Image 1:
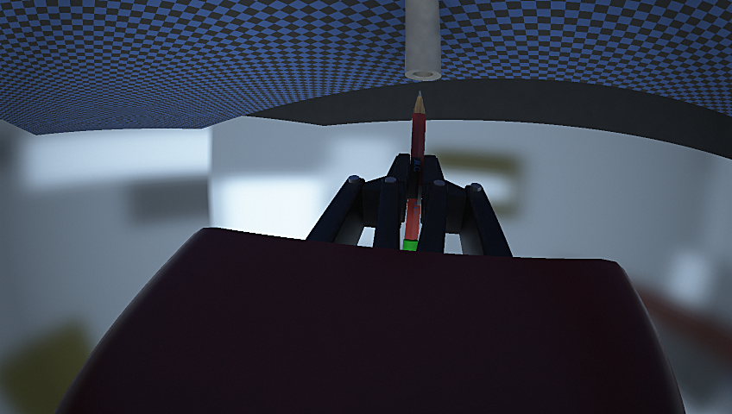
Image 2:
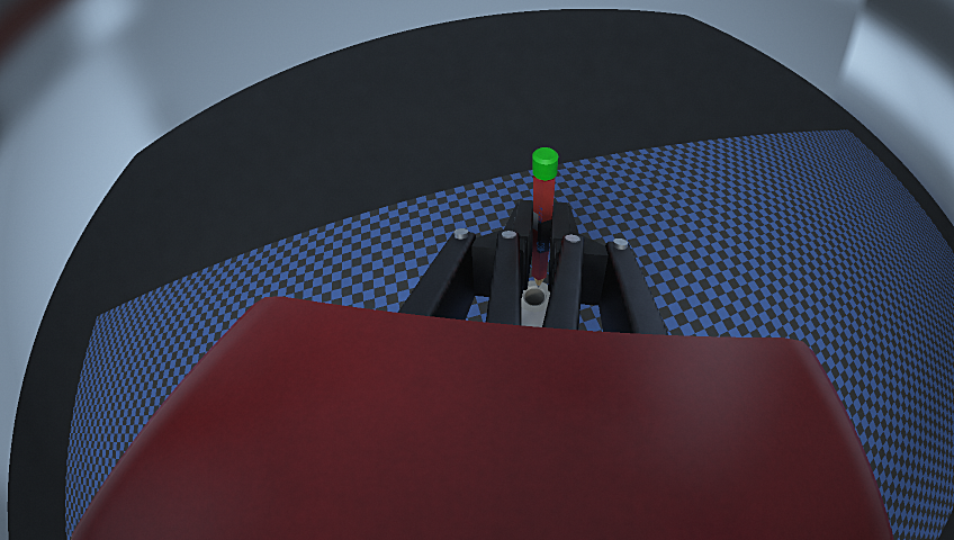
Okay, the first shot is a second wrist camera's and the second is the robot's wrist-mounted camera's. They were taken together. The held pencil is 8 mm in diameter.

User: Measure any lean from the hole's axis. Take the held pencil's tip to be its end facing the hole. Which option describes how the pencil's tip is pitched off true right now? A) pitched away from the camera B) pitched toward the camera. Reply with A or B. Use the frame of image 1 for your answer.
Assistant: A
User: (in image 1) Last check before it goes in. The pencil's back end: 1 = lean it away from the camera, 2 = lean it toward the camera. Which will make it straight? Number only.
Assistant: 1
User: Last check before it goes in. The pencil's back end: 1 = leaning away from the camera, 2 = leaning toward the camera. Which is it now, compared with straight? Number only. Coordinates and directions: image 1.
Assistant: 2
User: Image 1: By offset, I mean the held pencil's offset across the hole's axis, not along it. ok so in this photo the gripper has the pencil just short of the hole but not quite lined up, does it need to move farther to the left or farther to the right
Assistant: farther to the right
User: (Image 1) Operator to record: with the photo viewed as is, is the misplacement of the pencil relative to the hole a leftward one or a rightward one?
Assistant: Leftward
